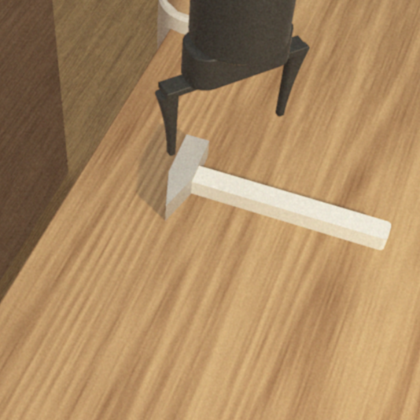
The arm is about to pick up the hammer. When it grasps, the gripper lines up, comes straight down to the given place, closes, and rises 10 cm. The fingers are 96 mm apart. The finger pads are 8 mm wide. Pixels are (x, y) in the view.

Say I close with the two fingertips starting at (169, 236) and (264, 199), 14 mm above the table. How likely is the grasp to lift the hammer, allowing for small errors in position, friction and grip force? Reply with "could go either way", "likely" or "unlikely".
unlikely
